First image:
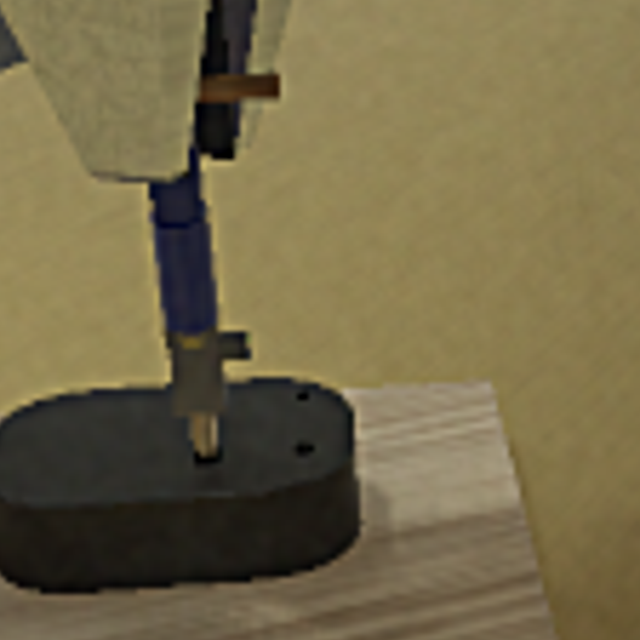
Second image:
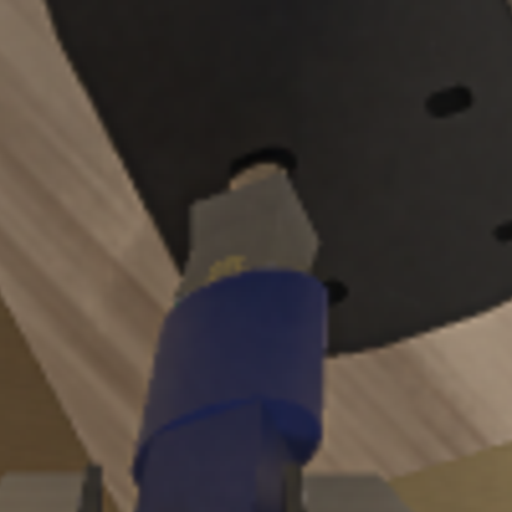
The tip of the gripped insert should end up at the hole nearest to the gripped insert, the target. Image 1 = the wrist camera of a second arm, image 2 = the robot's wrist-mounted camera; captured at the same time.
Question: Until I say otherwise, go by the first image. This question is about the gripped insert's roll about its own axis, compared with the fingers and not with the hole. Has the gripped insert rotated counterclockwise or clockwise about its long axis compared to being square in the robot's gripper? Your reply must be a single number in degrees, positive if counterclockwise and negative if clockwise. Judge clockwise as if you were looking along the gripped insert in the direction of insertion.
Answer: 25
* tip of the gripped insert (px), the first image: x=206, y=449
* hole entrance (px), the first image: x=207, y=455
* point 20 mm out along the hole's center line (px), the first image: x=189, y=301
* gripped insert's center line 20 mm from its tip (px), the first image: x=188, y=293
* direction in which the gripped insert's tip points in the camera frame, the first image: [0.04, 0.89, 0.46]
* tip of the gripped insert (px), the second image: x=260, y=176
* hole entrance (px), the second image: x=262, y=170
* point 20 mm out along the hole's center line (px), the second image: x=240, y=335
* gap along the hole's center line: 0.001 m
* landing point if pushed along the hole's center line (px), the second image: x=261, y=170
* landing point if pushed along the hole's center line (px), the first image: x=207, y=456
